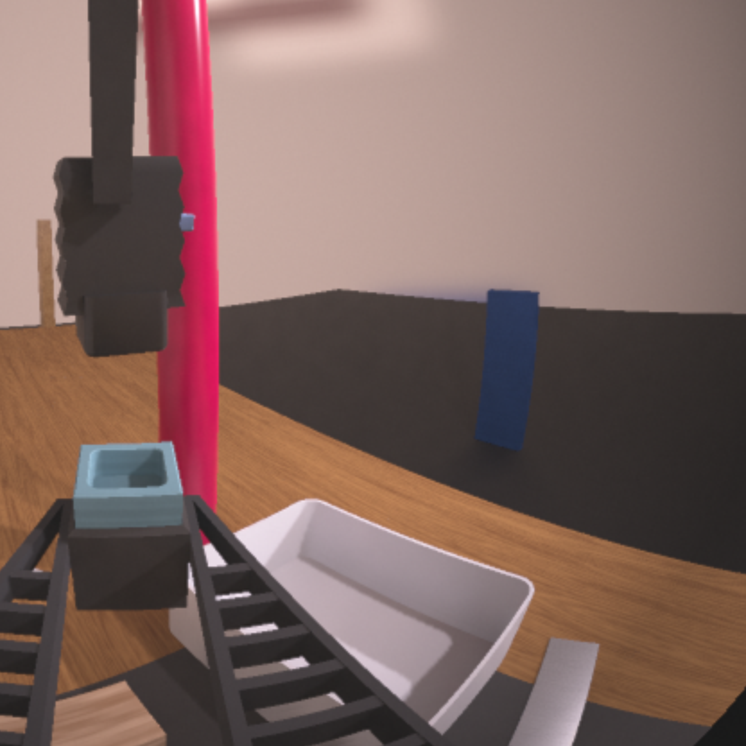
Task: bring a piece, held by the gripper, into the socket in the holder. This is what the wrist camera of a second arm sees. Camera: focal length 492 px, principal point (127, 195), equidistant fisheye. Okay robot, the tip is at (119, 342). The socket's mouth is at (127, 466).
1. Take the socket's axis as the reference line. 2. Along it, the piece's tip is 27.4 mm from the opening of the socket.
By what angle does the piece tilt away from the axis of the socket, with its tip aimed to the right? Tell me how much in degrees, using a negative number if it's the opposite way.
0
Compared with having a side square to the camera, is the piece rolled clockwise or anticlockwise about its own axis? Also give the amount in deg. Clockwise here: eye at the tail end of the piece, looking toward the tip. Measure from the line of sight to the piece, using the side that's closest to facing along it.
Anticlockwise, 12 deg
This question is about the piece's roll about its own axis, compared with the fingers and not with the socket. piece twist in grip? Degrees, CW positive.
-12°
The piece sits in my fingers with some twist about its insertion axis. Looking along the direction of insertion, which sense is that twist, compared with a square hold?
Counterclockwise
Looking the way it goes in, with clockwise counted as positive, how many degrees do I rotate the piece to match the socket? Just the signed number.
+12
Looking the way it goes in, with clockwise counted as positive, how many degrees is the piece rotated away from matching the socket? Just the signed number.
-12
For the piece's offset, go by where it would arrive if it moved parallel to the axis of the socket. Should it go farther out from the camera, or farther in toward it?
Farther out from the camera, 3.5 mm.
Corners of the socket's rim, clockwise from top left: (91, 449), (161, 447), (167, 485), (87, 487)
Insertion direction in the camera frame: [0.02, 1.00, 0.02]
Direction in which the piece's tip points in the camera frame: [0.03, 1.00, 0.02]
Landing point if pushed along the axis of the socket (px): (124, 476)
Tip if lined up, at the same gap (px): (123, 336)
